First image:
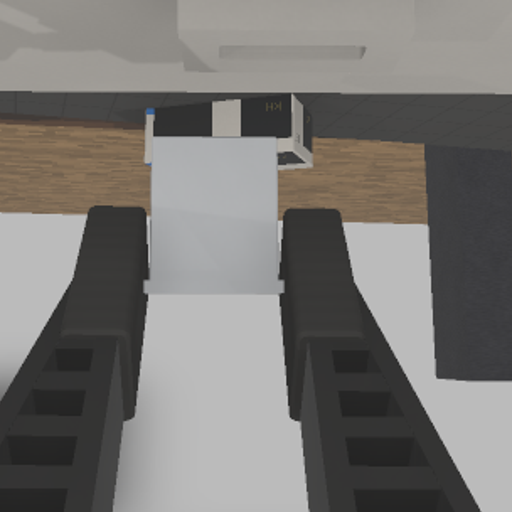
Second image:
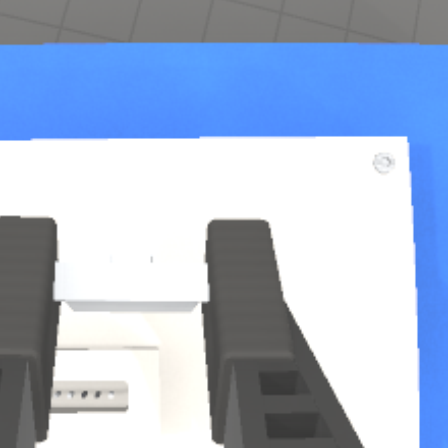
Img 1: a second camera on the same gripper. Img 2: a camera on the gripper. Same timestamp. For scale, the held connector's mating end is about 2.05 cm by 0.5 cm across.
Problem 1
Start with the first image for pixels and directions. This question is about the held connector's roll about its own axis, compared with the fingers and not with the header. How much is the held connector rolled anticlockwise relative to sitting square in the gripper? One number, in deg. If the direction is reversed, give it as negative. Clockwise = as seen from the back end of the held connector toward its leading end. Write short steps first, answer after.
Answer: Across its leading end, its midline runs from (152,138) to (276,139)
Square in the fingers, that would run from (152,138) to (276,139)
So it's rolled about 0°
Answer: 0
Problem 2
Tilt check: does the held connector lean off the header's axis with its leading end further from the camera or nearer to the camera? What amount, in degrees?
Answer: nearer, 4°
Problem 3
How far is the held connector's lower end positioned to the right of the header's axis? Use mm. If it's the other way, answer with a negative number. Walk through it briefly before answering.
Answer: Leading end at (214,138), header at (292,52)
Gap along the axis ≈ 8.5 mm
Pushed straight in, it lands at (215,90)
Its miss has a component of 76.6 px to the left
Scale that way ≈ 6.34 px/mm
Offset = 76.6 / 6.34 = 12.1 mm
Answer: -12.1
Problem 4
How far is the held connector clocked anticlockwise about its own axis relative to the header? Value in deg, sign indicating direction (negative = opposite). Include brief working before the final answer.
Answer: Across its leading end, its midline runs from (152,138) to (276,139)
Matched to the header, that would run from (152,139) to (276,138)
So it's rolled about 1° clockwise
Answer: -1
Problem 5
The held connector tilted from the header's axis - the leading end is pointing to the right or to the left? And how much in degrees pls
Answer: 0°
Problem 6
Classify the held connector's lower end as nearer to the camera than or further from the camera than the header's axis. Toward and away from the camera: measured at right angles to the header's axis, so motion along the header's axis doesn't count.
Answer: further
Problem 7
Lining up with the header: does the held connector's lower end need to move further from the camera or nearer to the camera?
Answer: nearer
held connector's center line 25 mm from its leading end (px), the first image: (214,291)
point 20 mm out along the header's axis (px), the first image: (293,186)
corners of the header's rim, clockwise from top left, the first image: (219,45), (367,45), (361,60), (220,59)
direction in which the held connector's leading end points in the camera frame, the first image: [0.00, -0.99, 0.17]
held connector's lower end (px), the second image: (132,297)
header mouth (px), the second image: (68,396)
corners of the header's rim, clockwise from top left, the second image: (9,380), (127,380), (128,412), (10,412)
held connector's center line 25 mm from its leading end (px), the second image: (131,281)
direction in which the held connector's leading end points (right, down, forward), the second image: [-0.02, 0.24, 0.97]
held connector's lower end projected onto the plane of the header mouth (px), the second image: (132,299)
